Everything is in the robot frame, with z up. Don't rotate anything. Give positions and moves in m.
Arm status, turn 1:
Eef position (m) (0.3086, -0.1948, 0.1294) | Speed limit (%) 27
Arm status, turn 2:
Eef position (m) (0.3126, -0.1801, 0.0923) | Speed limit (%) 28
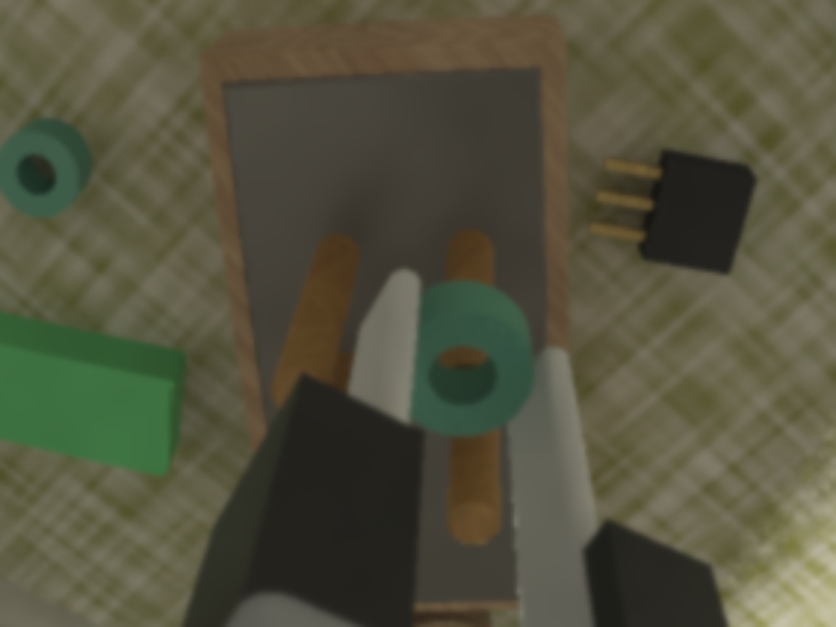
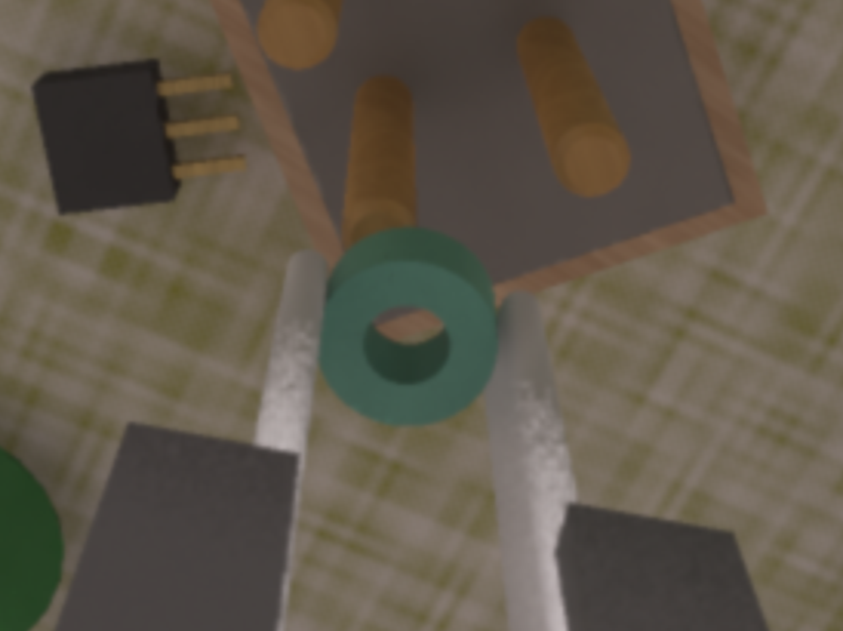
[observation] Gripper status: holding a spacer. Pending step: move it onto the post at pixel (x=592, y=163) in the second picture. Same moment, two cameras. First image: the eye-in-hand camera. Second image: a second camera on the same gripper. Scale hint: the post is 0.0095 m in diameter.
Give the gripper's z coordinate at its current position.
0.0923 m
